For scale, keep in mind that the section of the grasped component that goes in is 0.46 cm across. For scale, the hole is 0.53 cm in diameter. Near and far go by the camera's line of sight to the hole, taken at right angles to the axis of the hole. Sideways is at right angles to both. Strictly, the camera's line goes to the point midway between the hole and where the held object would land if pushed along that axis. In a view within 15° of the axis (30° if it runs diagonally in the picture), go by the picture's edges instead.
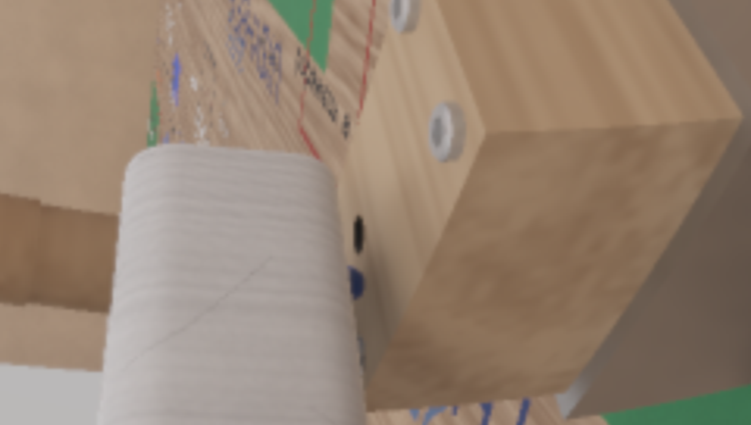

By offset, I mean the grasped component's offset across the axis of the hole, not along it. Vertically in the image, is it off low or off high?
Low

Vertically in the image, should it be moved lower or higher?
Higher

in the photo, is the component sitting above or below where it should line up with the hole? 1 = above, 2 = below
2

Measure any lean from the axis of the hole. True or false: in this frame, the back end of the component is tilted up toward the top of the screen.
True

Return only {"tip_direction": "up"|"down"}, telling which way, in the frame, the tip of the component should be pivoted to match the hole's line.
{"tip_direction": "up"}

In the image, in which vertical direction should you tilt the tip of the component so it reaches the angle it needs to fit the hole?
Up

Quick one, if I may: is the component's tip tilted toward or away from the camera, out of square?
Away

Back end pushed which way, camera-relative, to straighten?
Away from the camera.

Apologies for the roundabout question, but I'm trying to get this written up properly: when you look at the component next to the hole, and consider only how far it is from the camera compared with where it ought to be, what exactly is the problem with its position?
It's too close to the camera

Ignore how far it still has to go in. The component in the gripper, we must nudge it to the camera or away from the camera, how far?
Away from the camera, 3.3 mm.

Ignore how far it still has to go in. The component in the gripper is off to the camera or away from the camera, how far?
To the camera, 3.3 mm.
